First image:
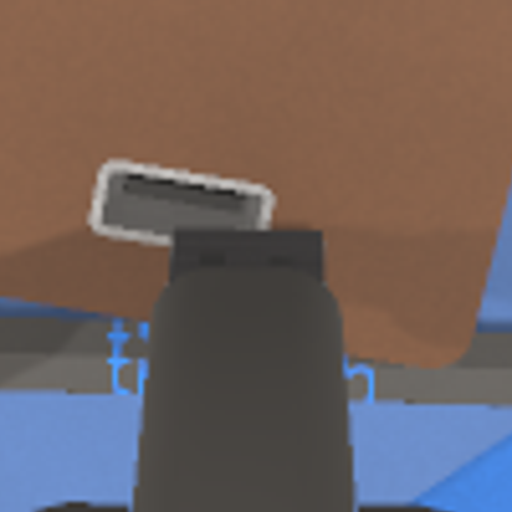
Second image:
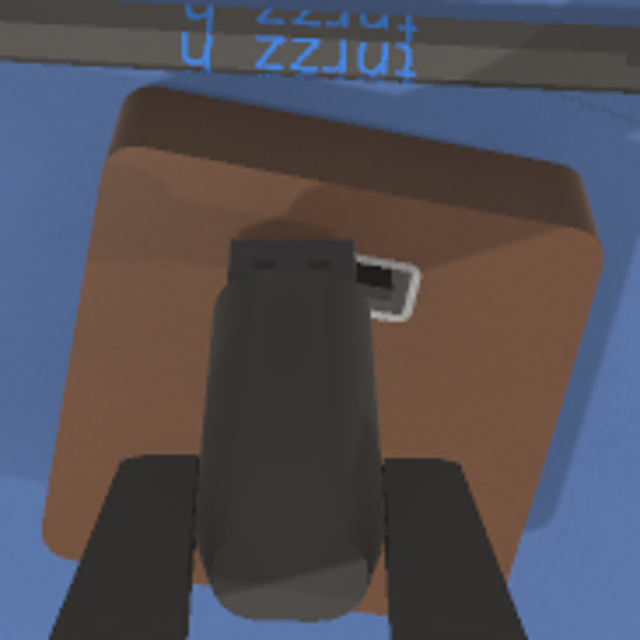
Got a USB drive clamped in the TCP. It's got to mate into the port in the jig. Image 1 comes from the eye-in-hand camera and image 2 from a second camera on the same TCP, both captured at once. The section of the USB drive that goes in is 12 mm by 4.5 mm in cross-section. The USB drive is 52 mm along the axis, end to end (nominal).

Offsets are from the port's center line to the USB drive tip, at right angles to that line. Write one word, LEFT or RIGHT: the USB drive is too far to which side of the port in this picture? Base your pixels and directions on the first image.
RIGHT

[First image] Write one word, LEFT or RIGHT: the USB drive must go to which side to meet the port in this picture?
LEFT

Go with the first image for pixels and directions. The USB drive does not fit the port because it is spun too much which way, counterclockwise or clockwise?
counterclockwise

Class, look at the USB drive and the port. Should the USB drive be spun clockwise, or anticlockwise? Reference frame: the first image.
clockwise

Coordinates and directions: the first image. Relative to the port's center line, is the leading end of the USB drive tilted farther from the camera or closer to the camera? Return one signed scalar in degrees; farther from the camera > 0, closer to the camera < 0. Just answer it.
0

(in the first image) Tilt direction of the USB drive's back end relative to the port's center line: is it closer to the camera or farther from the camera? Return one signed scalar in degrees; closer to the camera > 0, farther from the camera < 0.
0

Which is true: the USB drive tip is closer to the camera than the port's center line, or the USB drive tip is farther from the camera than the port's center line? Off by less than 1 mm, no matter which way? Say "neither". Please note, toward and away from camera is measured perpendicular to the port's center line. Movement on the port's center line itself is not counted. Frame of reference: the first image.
Farther

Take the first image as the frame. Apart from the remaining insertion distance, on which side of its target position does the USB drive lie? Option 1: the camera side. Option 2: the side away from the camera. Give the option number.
2
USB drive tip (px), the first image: (247, 253)
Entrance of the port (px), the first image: (181, 210)
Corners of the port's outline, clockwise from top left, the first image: (110, 168), (264, 195), (252, 251), (99, 224)
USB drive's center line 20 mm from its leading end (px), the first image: (245, 380)
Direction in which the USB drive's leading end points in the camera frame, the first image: [-0.01, -0.29, 0.96]
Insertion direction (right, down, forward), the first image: [-0.03, -0.29, 0.96]
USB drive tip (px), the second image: (292, 259)
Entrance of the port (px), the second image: (345, 282)
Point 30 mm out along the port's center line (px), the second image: (345, 444)
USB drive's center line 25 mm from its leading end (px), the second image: (291, 389)
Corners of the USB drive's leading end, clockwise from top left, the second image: (229, 237), (354, 238), (353, 280), (230, 279)
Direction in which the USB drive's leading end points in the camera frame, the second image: [-0.01, -0.29, 0.96]
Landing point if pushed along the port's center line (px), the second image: (292, 253)
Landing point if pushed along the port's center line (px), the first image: (247, 246)
